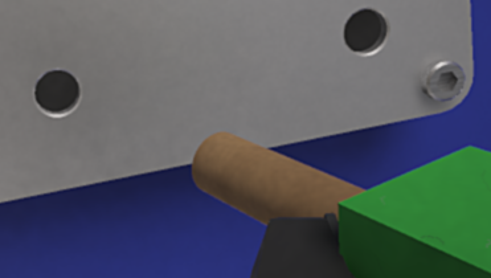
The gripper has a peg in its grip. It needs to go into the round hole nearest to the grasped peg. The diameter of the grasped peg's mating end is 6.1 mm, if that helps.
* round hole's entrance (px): [57, 93]
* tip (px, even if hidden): [212, 159]
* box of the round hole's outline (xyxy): [34, 70, 80, 115]
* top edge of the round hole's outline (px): [57, 70]
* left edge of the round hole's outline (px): [34, 93]
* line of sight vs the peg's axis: 43°
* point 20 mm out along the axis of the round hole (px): [77, 129]
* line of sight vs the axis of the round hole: 15°
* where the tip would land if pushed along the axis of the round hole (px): [120, 68]
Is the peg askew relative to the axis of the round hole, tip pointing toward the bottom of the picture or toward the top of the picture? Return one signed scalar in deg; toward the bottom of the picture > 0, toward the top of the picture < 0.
-1
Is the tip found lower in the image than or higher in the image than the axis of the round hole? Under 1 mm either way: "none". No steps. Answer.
higher
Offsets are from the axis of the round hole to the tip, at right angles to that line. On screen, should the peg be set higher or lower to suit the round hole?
lower
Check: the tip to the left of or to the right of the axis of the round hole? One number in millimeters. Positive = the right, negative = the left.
9.4
